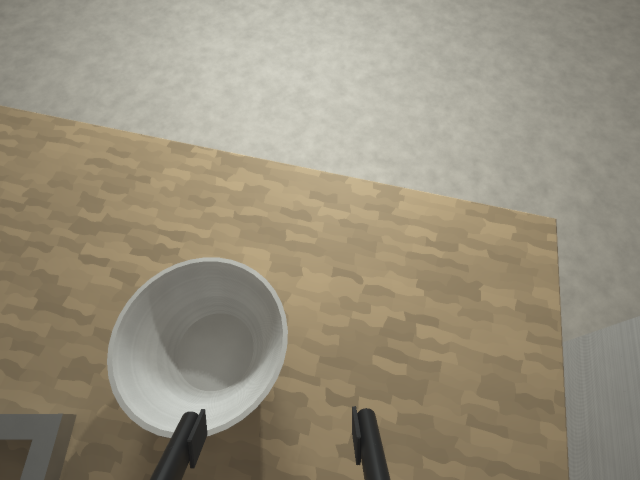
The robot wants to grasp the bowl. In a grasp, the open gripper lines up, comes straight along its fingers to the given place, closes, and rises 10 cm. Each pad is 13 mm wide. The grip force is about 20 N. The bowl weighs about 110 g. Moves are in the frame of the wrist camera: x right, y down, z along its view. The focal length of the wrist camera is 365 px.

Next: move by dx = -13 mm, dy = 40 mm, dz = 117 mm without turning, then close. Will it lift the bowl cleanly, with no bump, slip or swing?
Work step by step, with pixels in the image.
Open fingertips: [236, 397] and [320, 395]
Their height above the table: 15 mm
Way in: a finger hits the bowl at [209, 435].
Answer: No

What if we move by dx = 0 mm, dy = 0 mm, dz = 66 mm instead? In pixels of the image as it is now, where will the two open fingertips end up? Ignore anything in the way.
[239, 368] and [342, 366]

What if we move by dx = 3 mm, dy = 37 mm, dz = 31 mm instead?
[230, 462] and [351, 459]

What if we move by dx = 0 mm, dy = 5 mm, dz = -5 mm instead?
[203, 438] and [352, 435]

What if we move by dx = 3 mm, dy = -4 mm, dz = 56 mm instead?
[240, 368] and [348, 366]

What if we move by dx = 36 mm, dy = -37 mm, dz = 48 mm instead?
[295, 314] and [406, 313]

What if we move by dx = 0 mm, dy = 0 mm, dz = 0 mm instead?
[206, 421] and [351, 418]

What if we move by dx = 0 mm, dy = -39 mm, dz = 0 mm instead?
[206, 332] and [351, 329]
